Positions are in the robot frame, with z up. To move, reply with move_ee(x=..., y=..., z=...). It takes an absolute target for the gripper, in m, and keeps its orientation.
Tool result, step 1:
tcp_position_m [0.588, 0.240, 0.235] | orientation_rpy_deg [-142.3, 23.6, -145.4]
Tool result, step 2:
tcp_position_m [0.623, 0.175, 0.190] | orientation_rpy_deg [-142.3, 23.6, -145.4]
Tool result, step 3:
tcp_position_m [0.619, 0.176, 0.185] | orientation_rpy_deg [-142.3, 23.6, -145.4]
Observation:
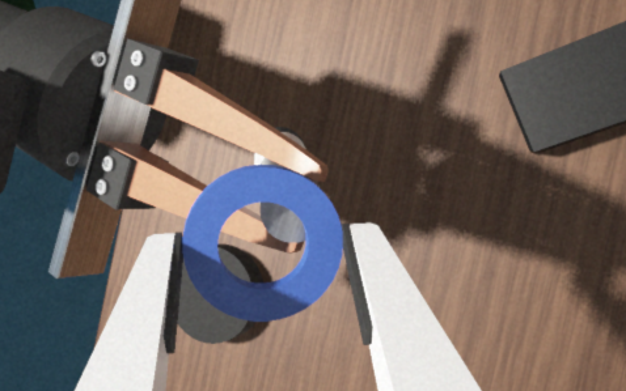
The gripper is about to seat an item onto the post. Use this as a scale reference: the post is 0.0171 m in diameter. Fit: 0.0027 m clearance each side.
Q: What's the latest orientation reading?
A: [-142.3, 23.6, -145.4]
